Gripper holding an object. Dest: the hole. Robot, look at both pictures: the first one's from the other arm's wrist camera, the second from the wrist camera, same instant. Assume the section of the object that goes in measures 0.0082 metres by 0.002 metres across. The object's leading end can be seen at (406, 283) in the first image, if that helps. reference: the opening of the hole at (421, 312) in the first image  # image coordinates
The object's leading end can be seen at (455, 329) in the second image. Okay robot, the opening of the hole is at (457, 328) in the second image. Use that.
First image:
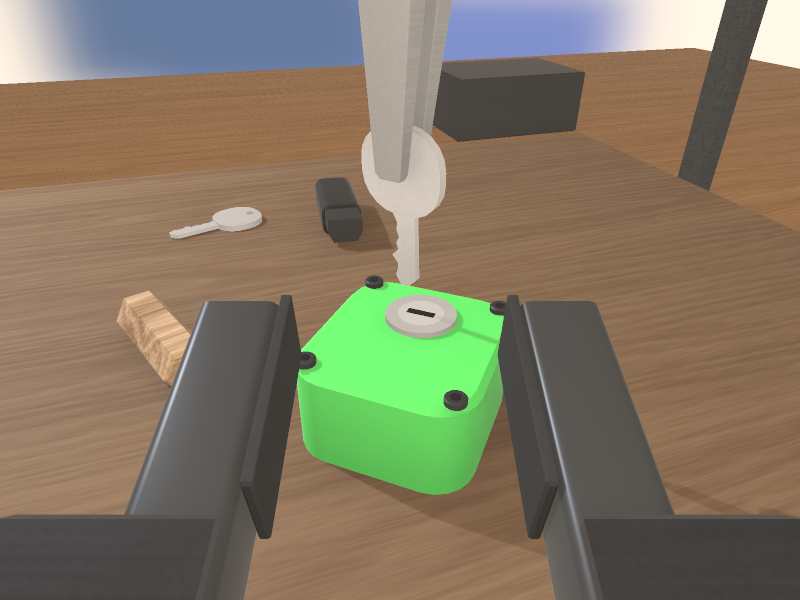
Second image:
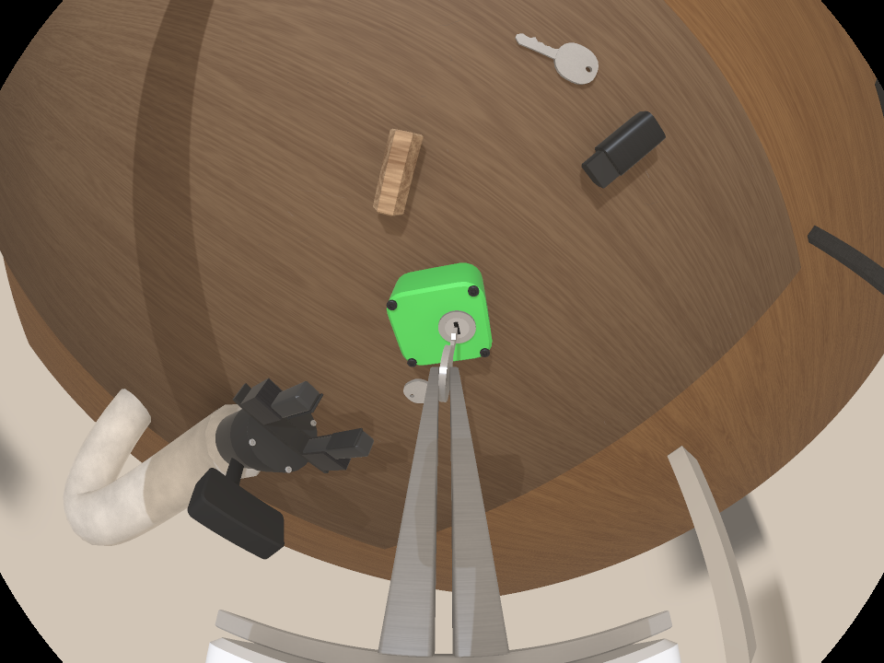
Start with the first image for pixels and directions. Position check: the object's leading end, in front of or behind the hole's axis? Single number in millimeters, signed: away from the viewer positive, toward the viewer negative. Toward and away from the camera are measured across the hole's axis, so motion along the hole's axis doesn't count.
2.4

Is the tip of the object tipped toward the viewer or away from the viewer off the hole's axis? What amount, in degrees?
5° away

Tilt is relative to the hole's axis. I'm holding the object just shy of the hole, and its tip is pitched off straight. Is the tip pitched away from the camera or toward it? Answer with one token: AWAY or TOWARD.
AWAY

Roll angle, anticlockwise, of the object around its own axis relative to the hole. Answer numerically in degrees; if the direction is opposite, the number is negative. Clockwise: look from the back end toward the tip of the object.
-12

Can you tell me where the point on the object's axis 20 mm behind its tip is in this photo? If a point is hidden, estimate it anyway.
(404, 225)

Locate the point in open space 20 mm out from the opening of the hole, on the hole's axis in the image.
(422, 254)

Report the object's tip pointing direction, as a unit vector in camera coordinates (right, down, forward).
[0.03, 0.79, 0.61]

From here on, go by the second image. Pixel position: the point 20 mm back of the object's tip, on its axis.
(450, 351)

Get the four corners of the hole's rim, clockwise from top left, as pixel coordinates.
(453, 322), (457, 321), (460, 334), (456, 334)

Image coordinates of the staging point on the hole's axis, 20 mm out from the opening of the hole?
(456, 349)

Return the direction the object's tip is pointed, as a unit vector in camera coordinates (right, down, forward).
[0.16, -0.57, 0.81]

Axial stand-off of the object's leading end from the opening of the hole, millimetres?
8.8 mm

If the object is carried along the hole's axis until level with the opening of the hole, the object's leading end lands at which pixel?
(456, 320)

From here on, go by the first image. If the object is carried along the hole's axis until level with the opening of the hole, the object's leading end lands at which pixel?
(405, 308)
